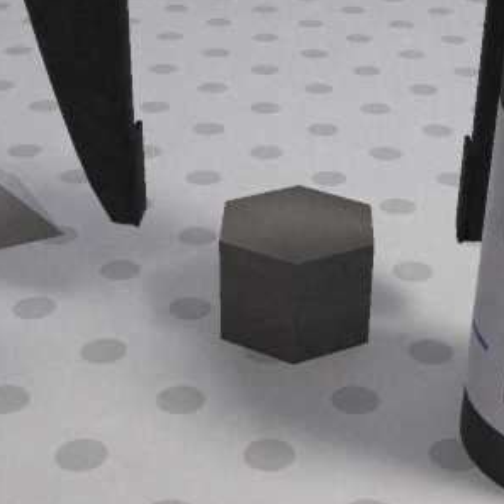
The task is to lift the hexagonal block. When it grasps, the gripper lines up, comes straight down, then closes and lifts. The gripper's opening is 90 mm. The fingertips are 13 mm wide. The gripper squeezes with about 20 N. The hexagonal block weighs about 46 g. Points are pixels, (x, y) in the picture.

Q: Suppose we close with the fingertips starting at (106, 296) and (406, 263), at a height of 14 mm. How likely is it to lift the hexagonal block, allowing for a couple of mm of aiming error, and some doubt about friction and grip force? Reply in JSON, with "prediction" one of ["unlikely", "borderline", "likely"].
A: {"prediction": "likely"}
